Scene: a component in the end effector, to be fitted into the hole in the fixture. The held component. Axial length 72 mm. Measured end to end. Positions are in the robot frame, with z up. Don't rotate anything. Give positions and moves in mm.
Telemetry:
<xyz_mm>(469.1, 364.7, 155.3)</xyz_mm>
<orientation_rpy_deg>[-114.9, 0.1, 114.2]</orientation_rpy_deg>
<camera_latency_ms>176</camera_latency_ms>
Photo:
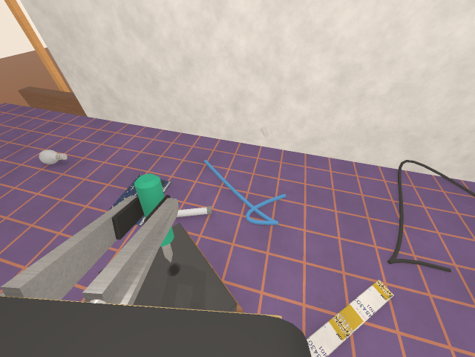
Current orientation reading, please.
[-114.9, 0.1, 114.2]
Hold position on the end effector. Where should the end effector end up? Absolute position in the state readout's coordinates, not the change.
(469.1, 364.7, 155.3)
